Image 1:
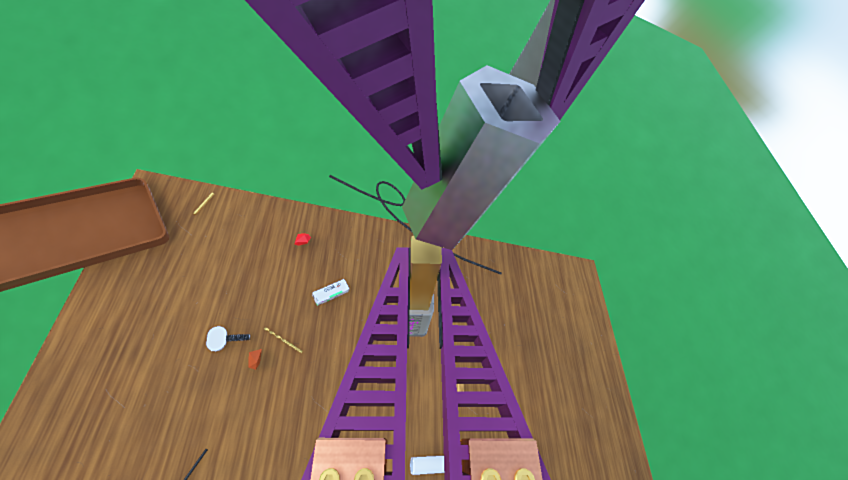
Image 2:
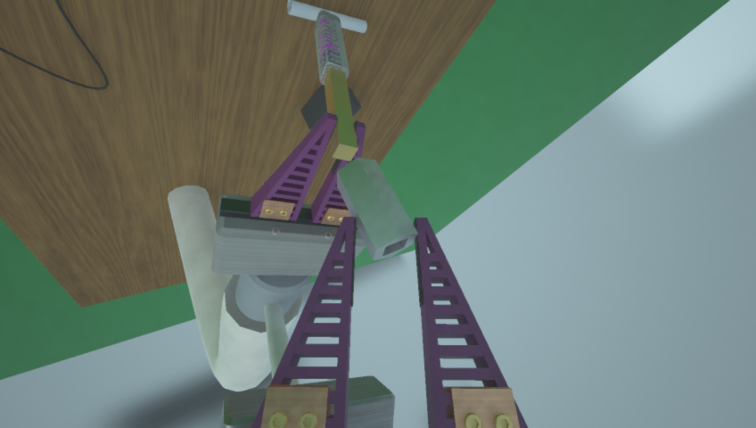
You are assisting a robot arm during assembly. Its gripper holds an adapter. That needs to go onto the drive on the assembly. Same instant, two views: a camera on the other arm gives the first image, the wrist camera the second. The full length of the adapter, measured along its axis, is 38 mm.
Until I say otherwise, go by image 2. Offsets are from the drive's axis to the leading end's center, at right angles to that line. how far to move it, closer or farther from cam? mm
farther, 1.7 mm

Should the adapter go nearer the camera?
No

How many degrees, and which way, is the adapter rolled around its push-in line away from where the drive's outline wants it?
21° counterclockwise.

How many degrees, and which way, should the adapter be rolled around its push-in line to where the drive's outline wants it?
21° clockwise.

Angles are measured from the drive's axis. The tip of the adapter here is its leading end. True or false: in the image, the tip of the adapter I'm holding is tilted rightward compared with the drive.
False

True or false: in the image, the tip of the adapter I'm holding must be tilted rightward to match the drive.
True

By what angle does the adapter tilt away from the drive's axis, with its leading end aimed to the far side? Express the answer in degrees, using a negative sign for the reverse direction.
-3

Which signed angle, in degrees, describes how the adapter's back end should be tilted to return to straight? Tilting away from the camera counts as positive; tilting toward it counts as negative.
-3°
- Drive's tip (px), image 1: (426, 249)
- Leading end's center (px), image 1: (436, 218)
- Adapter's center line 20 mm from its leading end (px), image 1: (468, 170)
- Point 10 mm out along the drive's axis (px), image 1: (428, 234)
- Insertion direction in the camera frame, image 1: [-0.03, 0.43, 0.90]
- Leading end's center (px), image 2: (355, 172)
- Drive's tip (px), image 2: (345, 152)
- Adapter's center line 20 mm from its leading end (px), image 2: (375, 209)
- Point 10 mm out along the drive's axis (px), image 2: (347, 169)
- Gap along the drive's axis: 13.5 mm
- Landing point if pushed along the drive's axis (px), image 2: (352, 149)
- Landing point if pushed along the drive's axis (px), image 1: (433, 240)
